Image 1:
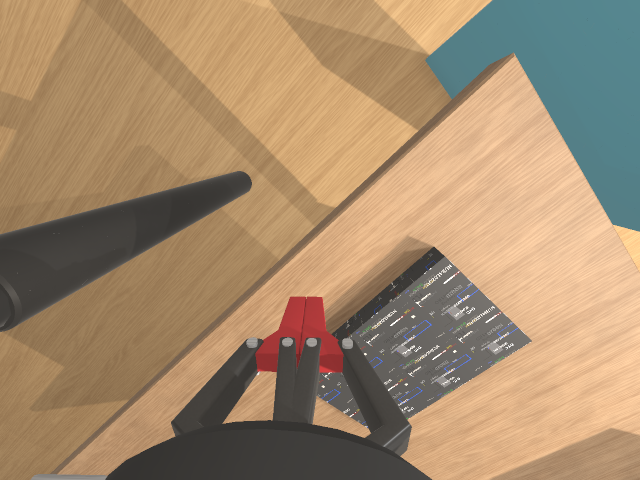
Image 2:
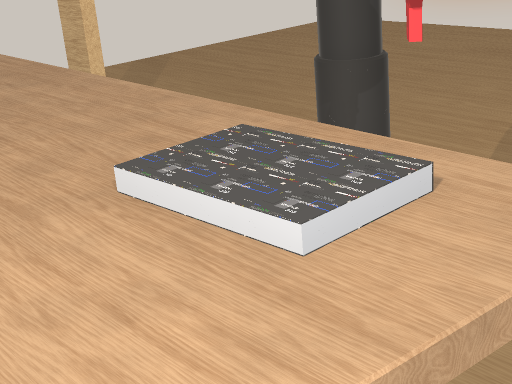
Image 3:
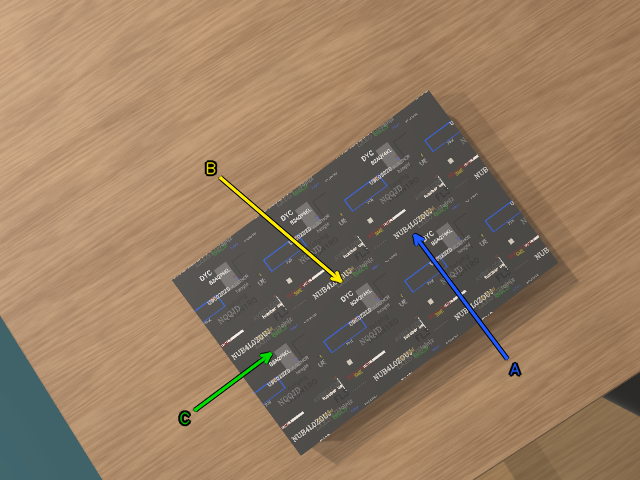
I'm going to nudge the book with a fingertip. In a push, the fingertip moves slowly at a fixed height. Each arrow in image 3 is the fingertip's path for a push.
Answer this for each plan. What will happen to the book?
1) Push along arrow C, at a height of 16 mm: It slides along with almost no turn.
